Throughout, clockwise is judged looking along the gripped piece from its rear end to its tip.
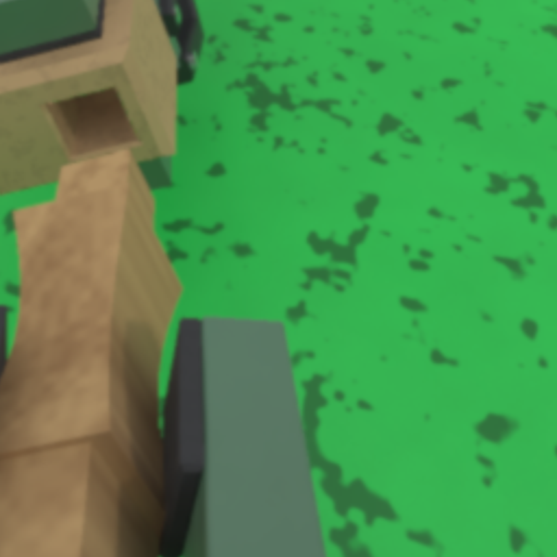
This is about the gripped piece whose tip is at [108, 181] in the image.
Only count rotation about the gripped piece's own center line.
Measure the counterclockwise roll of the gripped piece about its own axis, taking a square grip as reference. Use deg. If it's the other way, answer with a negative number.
25
